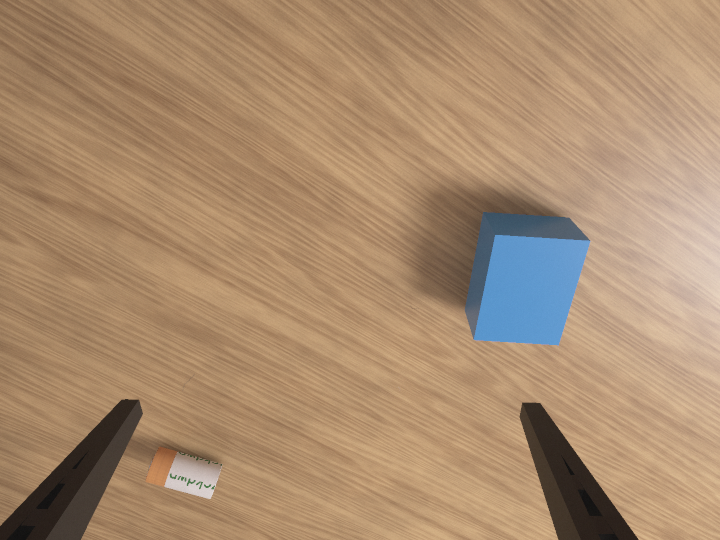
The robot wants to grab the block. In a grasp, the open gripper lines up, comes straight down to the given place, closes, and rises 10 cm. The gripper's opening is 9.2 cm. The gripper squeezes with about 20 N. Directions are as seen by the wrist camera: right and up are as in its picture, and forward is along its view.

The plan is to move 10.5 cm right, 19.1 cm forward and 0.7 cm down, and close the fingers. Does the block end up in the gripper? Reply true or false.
false

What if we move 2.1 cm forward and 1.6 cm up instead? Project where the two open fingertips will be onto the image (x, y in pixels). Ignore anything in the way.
(173, 332) and (496, 333)

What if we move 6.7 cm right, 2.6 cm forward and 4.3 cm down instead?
(404, 527) and (719, 531)

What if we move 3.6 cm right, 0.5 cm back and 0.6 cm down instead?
(285, 437) and (682, 441)

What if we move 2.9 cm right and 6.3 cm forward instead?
(294, 359) and (545, 361)
